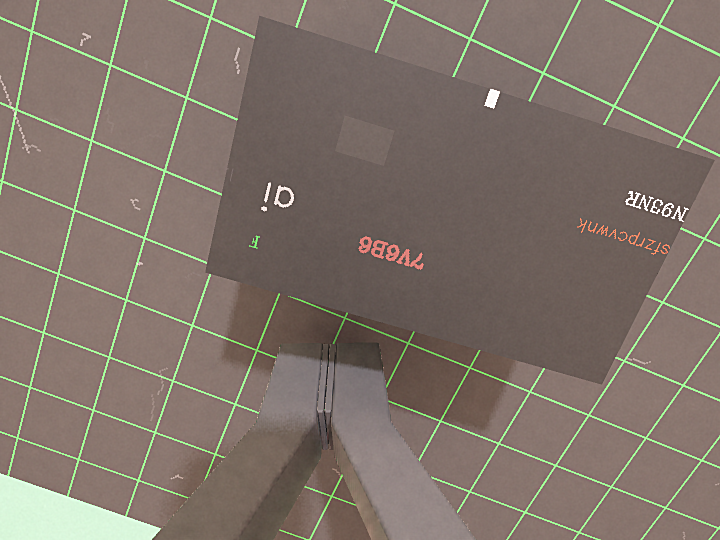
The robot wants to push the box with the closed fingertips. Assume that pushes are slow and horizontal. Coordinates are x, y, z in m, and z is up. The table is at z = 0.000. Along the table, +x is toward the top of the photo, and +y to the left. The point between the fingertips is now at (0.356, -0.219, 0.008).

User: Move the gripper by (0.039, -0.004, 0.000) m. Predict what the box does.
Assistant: It slides, and turns clockwise by about 25° (seen from above).

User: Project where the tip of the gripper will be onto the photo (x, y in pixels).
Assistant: (349, 181)

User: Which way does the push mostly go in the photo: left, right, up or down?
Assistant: up

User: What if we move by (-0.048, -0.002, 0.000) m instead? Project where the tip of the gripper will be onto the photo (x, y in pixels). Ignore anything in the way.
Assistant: (344, 537)
